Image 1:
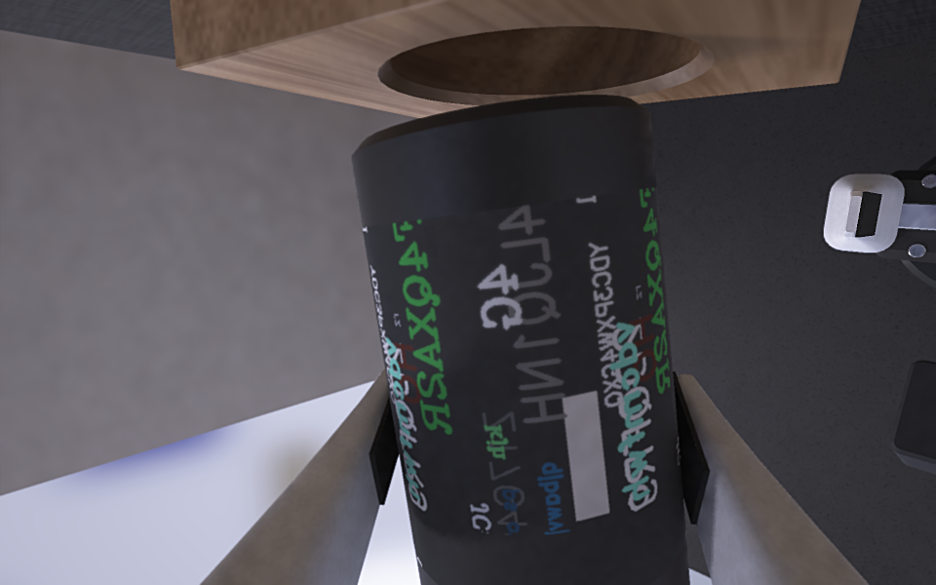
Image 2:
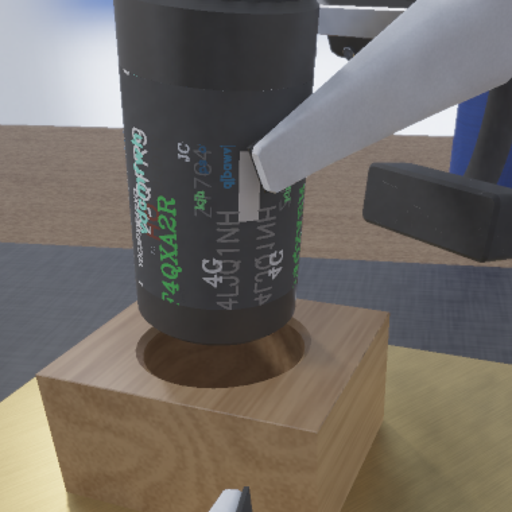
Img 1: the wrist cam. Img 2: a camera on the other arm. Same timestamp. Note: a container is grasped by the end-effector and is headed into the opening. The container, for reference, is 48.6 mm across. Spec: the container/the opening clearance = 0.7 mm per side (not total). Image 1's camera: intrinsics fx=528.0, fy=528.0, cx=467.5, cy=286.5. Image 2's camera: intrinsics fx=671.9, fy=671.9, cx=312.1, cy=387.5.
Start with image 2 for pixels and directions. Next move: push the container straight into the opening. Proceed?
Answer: No. Swing the container's tail end 4.5° left and 5.6° to the far side, pivoting on its leading end. Shift the container 1 mm right and 8 mm to the near side. Then guide it straight in.
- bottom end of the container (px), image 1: (496, 129)
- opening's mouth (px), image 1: (539, 78)
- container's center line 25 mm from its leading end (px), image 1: (514, 276)
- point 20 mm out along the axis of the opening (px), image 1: (537, 198)
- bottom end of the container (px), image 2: (217, 306)
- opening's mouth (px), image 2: (224, 342)
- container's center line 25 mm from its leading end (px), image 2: (217, 231)
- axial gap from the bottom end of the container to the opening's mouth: 9 mm
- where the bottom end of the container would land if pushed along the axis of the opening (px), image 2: (219, 330)
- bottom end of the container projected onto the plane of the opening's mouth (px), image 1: (495, 74)

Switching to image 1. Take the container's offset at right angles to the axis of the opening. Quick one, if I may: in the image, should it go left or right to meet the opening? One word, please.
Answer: right

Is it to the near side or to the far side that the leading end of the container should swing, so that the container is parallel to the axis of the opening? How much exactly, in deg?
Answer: 0.6° to the near side

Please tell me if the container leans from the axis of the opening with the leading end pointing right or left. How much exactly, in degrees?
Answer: 7.1° left

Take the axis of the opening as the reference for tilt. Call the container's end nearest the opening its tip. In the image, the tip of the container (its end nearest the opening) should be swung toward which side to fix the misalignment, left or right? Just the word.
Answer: right

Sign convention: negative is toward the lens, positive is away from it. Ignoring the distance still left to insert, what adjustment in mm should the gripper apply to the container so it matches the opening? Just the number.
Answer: 4

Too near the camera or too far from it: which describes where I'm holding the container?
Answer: Too near the camera.
